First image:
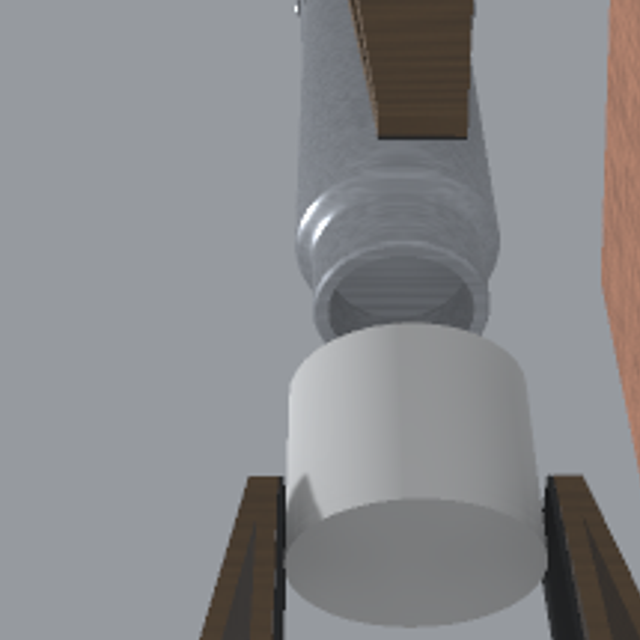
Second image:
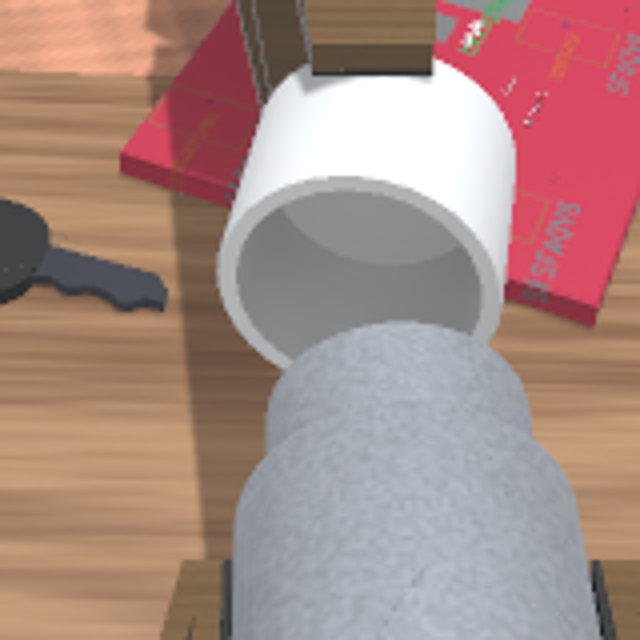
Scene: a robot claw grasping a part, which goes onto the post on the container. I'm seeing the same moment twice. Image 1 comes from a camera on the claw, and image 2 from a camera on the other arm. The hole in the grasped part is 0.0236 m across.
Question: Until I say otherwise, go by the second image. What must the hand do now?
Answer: Tilt the part's tail end 10 degrees to the left, pivoting on its leading end. Shift the part 2.8 mm to the right. Then guide it straight on.
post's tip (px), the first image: (401, 312)
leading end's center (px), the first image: (407, 393)
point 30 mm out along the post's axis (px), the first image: (412, 499)
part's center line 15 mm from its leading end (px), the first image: (413, 511)
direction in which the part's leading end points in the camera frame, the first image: [0.00, -0.69, 0.72]
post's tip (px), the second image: (396, 417)
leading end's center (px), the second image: (357, 289)
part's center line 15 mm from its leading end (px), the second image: (377, 195)
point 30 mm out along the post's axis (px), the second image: (380, 205)
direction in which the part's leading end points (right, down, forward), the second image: [-0.17, 0.55, -0.82]
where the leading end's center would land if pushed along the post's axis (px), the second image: (364, 417)
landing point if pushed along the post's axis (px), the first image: (401, 295)
